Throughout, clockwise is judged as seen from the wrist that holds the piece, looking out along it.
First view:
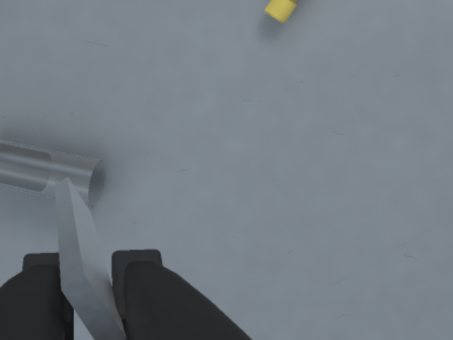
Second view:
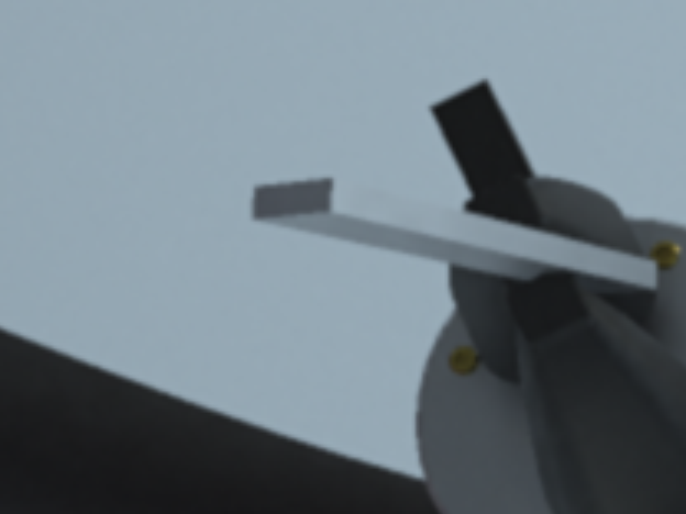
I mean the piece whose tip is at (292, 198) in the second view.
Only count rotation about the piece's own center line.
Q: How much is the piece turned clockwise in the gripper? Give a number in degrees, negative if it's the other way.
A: -31.8
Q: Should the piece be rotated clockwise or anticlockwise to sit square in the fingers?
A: clockwise
